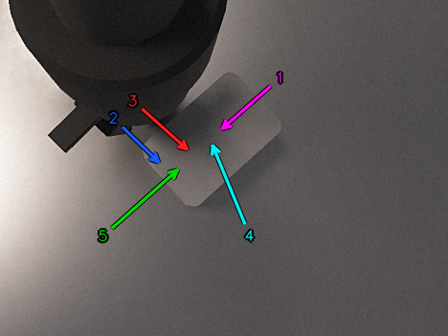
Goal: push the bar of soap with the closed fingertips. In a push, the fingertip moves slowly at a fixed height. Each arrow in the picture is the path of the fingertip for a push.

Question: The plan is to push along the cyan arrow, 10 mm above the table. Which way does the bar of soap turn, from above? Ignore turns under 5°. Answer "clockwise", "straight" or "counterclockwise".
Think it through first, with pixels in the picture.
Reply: The push goes from (244, 223) to (212, 145).
In the picture, it goes mostly up.
The center of mass is at (210, 140).
The push's line passes through the center of mass.
Pushing up, through the center of mass, slides it with almost no turn.
Answer: straight
